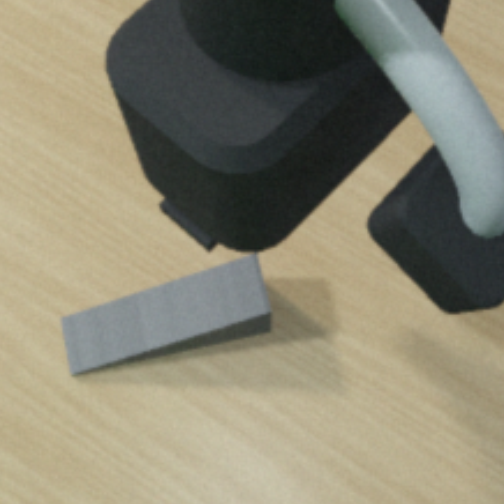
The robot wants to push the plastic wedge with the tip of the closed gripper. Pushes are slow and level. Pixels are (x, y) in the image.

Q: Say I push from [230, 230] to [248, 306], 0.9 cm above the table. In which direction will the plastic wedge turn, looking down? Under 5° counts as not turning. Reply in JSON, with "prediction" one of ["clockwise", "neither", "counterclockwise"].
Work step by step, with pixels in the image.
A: In the image, it goes mostly down.
The center of mass is at [191, 313].
The push's line passes right of the center of mass.
Pushing down, right of the center of mass, turns it clockwise.
Answer: {"prediction": "clockwise"}
